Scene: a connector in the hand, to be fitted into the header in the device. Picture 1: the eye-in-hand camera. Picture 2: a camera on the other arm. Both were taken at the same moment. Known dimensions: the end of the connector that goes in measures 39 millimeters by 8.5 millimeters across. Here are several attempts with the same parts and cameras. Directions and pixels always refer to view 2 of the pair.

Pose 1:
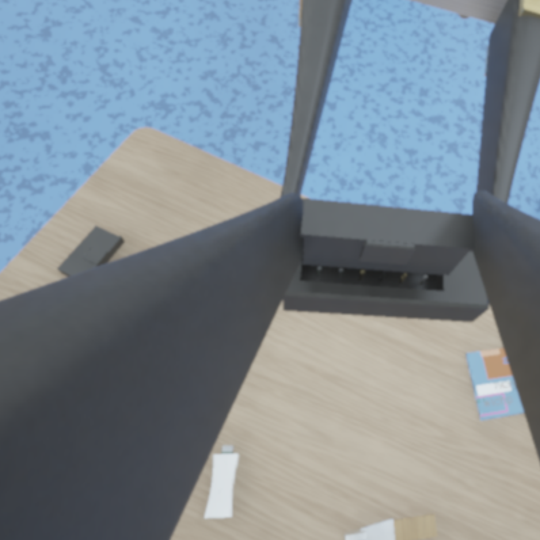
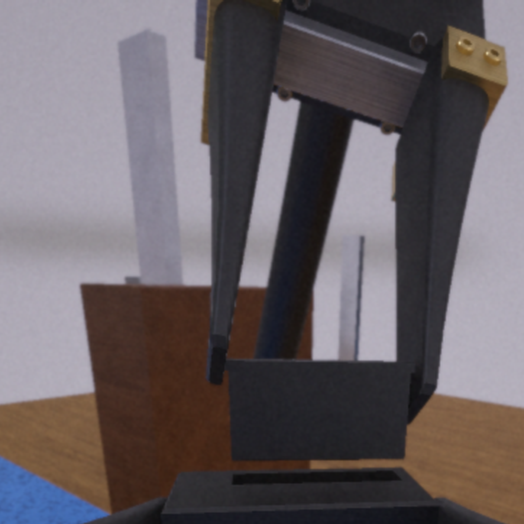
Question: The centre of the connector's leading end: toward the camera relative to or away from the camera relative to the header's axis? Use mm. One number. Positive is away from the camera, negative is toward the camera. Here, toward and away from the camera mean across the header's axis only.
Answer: -2
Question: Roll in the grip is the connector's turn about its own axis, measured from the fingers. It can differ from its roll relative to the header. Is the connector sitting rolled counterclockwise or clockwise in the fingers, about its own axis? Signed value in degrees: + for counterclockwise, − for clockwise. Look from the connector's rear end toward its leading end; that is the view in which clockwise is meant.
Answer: -1

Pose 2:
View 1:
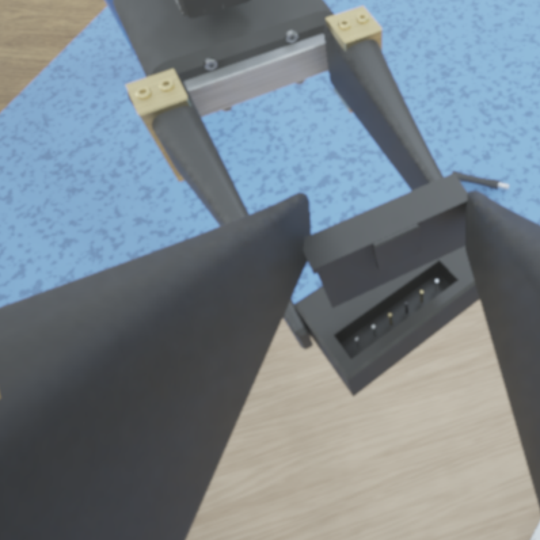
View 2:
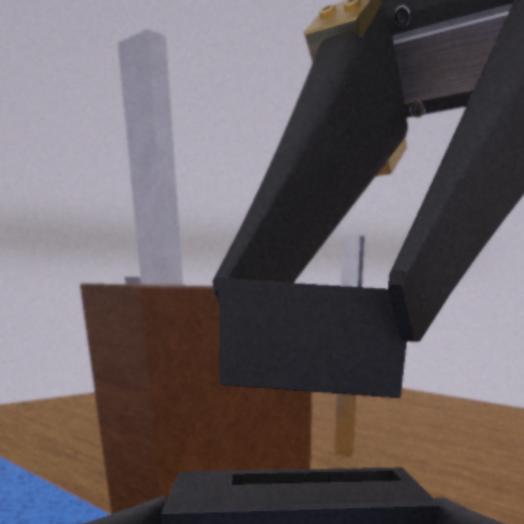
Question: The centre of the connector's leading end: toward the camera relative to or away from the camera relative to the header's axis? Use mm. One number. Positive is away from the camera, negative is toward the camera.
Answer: -2
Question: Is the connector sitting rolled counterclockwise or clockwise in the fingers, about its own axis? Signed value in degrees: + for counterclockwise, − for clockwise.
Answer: 25

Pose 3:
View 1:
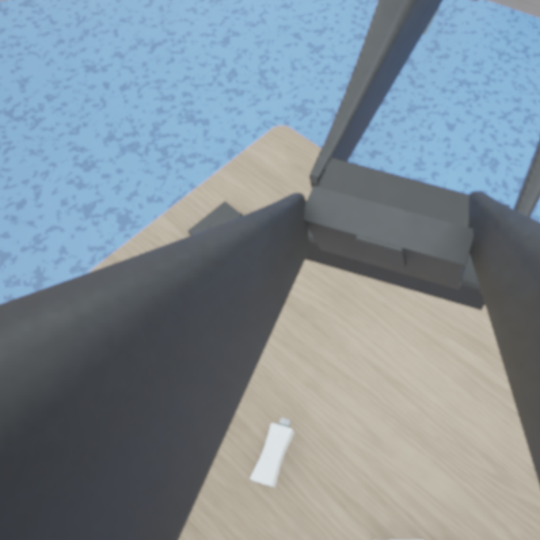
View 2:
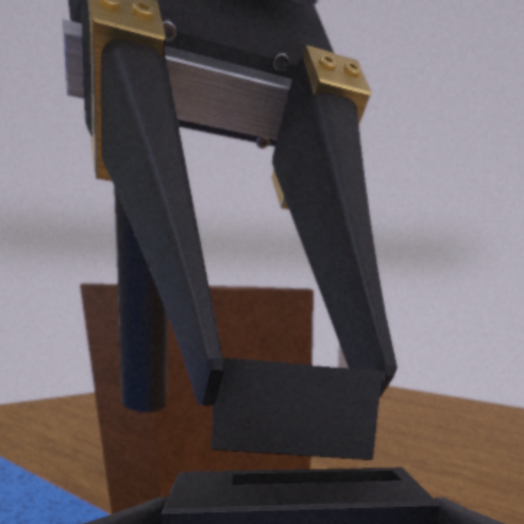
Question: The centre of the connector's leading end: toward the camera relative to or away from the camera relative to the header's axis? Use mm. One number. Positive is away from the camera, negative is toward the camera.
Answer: 7
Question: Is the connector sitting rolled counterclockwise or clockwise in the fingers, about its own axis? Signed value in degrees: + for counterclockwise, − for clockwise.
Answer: -18
